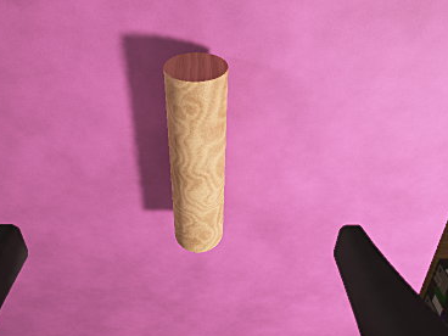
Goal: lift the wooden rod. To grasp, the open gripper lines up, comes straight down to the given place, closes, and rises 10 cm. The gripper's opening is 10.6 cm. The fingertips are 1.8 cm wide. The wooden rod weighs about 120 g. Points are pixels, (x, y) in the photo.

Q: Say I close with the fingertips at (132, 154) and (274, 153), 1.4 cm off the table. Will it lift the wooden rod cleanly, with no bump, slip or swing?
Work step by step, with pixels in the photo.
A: Way in: clear.
The fingers overlap it by 2.6 cm from their tips.
Width at the pads: 3.9 cm
Once gripped, the pads press on it head-on.
Weight: about 120 g
Center of mass: (197, 160), 0.1 cm horizontally from the middle of where it's gripped
The pads can hold that.
Answer: Yes
